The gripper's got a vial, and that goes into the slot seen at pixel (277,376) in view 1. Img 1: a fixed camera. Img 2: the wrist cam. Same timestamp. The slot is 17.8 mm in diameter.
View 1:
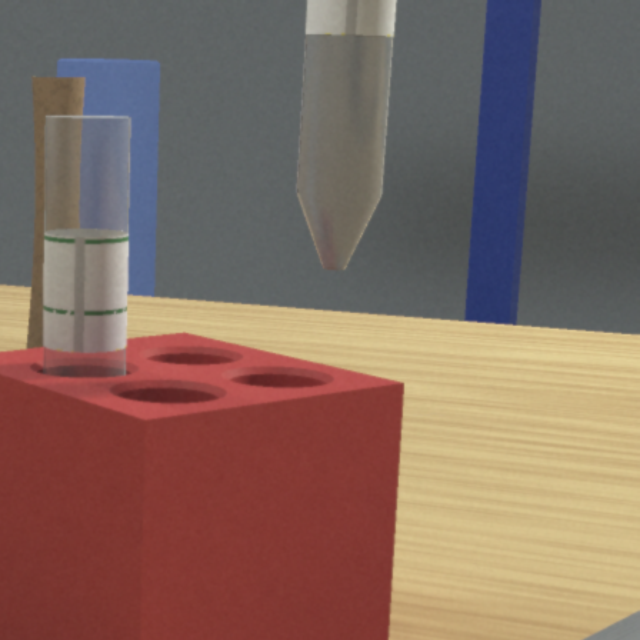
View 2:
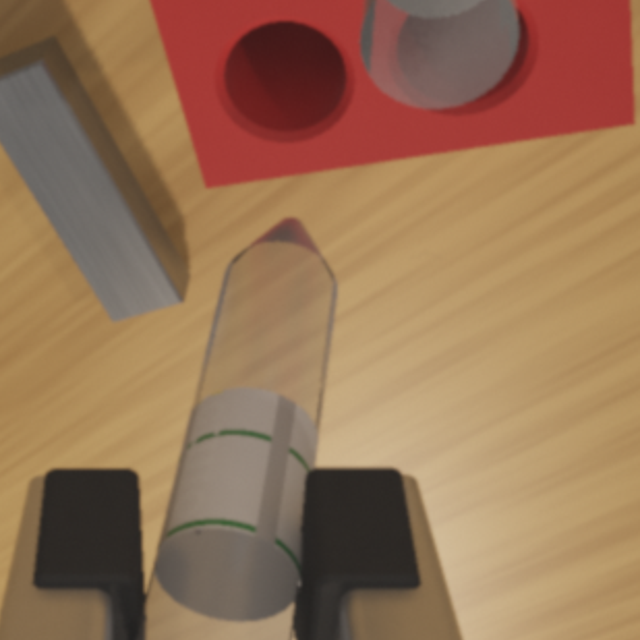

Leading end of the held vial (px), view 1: [333, 268]
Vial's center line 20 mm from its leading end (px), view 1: [341, 157]
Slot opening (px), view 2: [284, 82]
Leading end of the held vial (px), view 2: [291, 228]
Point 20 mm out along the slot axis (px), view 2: [270, 156]
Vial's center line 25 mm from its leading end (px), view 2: [269, 344]
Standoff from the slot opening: 19 mm
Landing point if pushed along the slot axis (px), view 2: [301, 156]
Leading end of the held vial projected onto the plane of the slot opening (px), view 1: [328, 369]
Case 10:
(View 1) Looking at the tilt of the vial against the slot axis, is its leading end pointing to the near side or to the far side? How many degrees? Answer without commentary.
1° to the far side
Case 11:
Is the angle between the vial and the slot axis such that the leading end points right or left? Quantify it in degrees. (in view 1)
1° left
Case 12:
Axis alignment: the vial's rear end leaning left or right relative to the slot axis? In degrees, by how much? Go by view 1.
1° right
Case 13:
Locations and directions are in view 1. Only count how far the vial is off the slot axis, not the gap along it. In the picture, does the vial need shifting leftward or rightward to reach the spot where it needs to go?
It needs shifting leftward.
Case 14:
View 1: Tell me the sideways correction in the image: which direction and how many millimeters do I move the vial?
Left, 9 mm
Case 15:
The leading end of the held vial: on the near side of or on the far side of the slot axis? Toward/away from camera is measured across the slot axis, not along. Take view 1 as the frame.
Far side
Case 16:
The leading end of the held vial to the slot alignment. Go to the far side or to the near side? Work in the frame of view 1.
Near side
